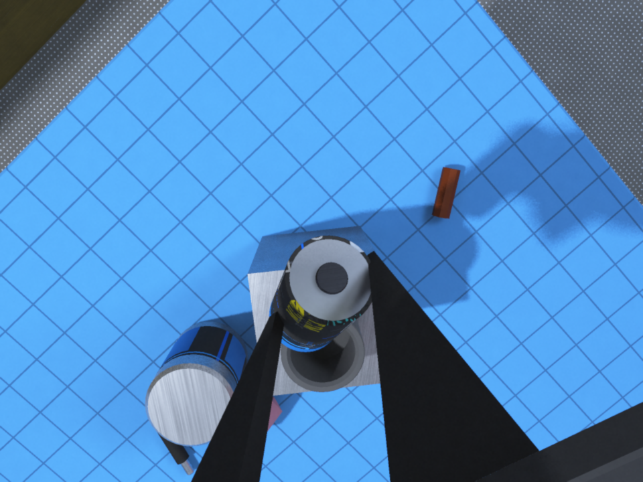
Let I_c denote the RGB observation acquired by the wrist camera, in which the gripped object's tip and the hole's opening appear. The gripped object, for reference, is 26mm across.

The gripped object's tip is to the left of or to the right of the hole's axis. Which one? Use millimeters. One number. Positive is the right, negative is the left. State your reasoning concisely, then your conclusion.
Leading end at (304, 315), hole at (322, 353)
Gap along the axis ≈ 22.3 mm
Pushed straight in, it lands at (304, 297)
Its miss has a component of 15.2 px to the left
Scale that way ≈ 2.46 px/mm
Offset = 15.2 / 2.46 = 6.2 mm
Final answer: -6.2

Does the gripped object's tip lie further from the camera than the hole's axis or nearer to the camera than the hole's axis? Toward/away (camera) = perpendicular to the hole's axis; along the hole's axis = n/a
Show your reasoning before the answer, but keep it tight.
Leading end at (304, 315), hole at (322, 353)
Gap along the axis ≈ 22.3 mm
Pushed straight in, it lands at (304, 297)
Its miss has a component of 57.1 px nearer to the camera
Scale that way ≈ 2.34 px/mm
Offset = 57.1 / 2.34 = 24.4 mm
Final answer: nearer

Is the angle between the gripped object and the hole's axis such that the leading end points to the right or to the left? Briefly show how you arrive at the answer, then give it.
Leading end at (304, 315)
50 mm back along its center line: (331, 278)
If it were straight, that would be at (305, 377)
The difference has a component of 31.4 px to the right
At about 3.64 px/mm, that's 31.4 / 3.64 = 8.6 mm
Its tail end leans asin(8.6 / 50) = 10° that way, so its leading end points to the left
Final answer: left

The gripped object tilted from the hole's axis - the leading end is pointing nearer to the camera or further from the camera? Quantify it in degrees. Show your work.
Leading end at (304, 315)
50 mm back along its center line: (331, 278)
If it were straight, that would be at (305, 377)
The difference has a component of 86.6 px nearer to the camera
At about 3.45 px/mm, that's 86.6 / 3.45 = 25.1 mm
Its tail end leans asin(25.1 / 50) = 30° that way, so its leading end points further from the camera
Final answer: 30° further
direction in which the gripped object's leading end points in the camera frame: [-0.18, 0.34, 0.92]
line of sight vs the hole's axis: 23°
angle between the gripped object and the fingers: 45°
